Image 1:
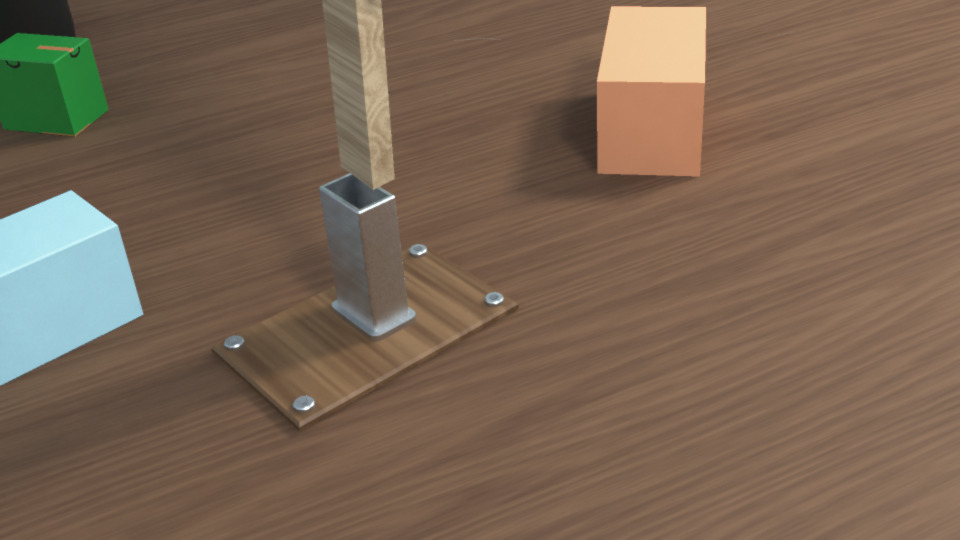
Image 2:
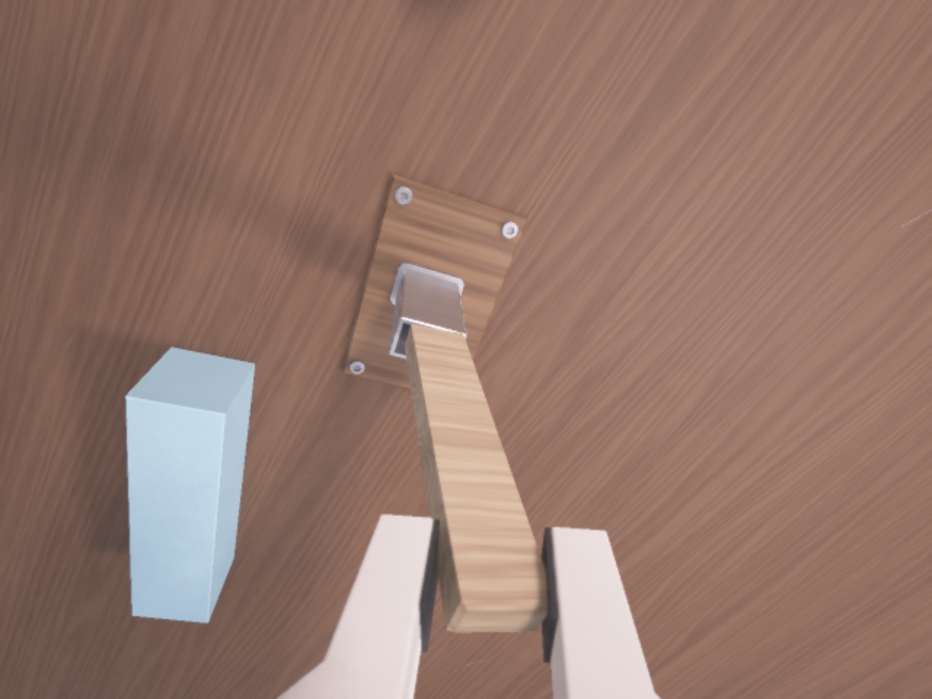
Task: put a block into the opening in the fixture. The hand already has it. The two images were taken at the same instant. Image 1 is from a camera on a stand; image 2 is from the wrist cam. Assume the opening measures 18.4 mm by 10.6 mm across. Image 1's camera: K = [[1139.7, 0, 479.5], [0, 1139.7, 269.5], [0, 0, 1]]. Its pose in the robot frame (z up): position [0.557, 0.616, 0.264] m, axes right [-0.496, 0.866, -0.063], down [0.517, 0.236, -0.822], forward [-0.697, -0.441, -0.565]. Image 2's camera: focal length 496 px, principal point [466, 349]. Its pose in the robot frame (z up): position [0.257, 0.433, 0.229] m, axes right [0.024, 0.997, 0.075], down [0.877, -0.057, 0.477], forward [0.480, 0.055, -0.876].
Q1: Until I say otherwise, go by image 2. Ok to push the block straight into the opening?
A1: No. Swing the block's tail end 6° left and 4° towards the camera, pivoting on its tip. Shift the block 2 mm left and 4 mm away from the camera. Then guide it straight in.
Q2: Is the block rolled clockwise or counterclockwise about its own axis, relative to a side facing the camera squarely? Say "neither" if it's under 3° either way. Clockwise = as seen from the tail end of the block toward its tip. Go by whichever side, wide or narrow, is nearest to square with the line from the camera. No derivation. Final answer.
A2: Clockwise
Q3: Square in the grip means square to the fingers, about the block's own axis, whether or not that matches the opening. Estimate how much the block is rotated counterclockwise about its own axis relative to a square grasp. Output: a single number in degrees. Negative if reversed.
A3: -17
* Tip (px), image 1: [367, 175]
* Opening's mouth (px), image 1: [356, 191]
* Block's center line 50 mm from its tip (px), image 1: [353, 24]
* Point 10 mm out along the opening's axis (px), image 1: [351, 161]
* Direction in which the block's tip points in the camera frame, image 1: [0.01, 0.75, 0.66]
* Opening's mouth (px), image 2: [428, 345]
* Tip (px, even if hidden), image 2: [433, 338]
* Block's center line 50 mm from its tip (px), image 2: [463, 460]
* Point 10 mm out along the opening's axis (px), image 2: [428, 361]
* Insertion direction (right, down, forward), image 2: [-0.08, -0.48, 0.88]
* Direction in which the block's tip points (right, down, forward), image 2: [-0.18, -0.54, 0.82]
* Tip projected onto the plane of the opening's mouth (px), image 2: [433, 332]
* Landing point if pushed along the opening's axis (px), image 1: [369, 185]
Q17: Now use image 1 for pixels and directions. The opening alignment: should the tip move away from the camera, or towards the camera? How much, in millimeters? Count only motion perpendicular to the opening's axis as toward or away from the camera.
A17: Towards, 2 mm
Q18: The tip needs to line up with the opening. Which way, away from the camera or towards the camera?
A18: Towards
